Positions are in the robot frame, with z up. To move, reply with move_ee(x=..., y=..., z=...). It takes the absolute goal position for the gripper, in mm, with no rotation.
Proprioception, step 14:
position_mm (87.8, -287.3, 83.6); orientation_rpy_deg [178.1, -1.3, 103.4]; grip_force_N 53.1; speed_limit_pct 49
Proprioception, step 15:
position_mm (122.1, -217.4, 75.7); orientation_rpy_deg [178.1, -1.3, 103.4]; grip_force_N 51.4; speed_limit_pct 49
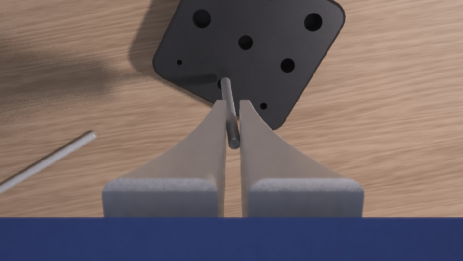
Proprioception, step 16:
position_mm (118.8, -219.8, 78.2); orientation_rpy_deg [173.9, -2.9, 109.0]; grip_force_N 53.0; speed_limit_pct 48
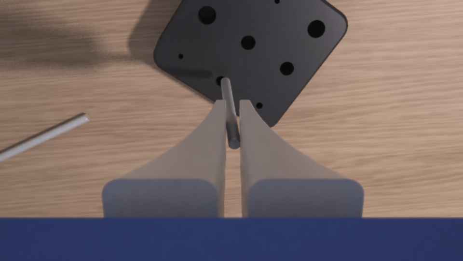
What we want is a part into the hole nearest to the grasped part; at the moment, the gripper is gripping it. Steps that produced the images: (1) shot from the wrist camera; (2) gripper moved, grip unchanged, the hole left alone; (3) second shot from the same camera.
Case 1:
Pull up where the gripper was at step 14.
(87.8, -287.3, 83.6)

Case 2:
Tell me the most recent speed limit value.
48%

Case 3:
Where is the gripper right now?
(118.8, -219.8, 78.2)
